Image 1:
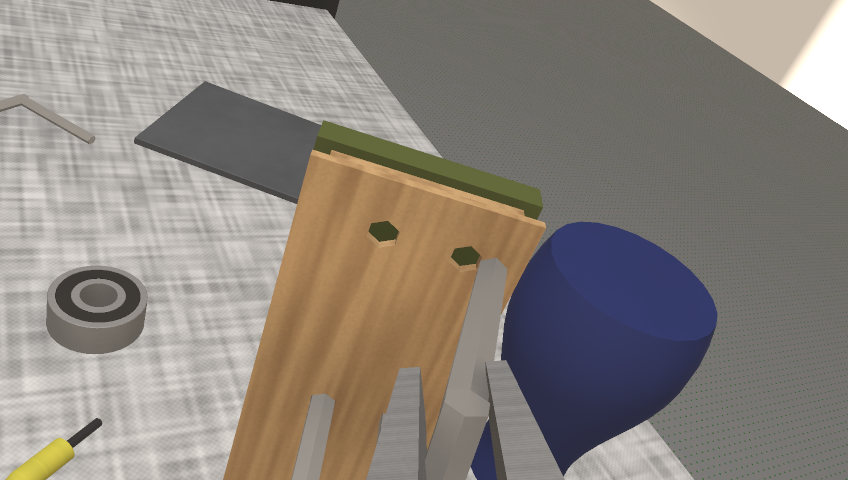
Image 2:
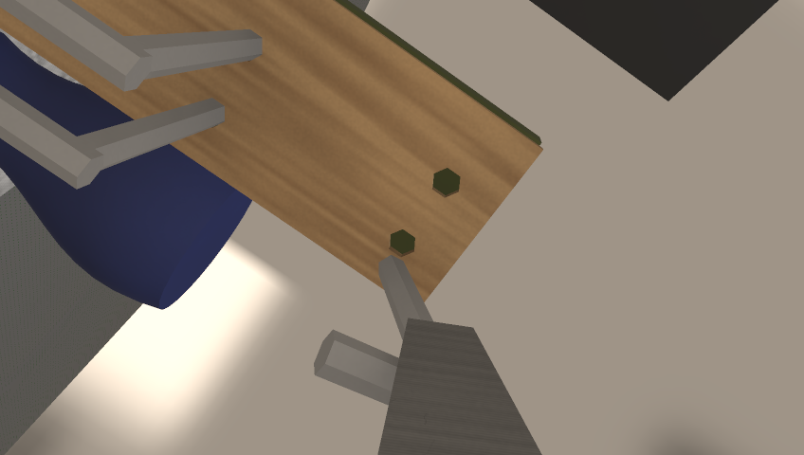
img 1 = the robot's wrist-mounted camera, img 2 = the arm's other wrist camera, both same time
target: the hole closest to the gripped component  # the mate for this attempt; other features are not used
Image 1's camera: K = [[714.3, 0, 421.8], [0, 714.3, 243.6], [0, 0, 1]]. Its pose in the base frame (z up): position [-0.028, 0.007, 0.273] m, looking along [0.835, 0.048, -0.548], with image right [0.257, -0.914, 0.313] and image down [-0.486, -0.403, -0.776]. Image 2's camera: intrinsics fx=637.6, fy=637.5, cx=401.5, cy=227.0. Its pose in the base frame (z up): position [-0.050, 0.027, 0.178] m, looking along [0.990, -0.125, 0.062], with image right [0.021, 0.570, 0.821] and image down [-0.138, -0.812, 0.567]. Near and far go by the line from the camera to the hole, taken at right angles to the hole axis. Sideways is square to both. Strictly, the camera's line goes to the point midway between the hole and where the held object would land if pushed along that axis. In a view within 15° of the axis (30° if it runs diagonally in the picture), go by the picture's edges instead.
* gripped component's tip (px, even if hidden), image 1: (491, 271)
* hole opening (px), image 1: (465, 259)
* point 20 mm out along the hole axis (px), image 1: (465, 320)
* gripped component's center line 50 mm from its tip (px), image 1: (467, 387)
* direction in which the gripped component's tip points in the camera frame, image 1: [0.16, -0.30, 0.94]
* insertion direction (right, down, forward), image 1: [0.05, -0.56, 0.83]
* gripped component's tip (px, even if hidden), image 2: (390, 267)
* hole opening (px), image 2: (401, 243)
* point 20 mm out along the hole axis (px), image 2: (387, 275)
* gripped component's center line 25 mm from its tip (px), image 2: (409, 310)
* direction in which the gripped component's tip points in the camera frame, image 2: [-0.16, -0.28, 0.95]
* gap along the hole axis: 3.2 mm
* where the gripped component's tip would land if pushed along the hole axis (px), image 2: (393, 262)
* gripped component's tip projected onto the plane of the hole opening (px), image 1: (491, 262)
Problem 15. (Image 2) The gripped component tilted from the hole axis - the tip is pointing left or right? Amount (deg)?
left, 16°
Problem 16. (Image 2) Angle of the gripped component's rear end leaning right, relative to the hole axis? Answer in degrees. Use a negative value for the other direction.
+16
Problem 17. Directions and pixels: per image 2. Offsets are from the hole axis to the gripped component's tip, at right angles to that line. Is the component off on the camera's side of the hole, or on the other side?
the other side
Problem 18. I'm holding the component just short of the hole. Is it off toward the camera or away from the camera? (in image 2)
It's off away from the camera.
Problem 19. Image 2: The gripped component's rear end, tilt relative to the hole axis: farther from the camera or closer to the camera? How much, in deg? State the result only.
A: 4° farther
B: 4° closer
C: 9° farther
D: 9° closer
D
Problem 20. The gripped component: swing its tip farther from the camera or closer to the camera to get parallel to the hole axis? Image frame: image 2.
closer
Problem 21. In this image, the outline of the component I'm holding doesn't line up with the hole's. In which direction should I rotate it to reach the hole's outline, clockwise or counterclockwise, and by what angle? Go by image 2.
Clockwise, 4°.
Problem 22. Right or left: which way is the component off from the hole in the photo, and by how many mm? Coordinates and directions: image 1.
Right, 5.5 mm
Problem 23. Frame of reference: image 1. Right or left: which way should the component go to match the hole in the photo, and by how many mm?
Left, 5.5 mm
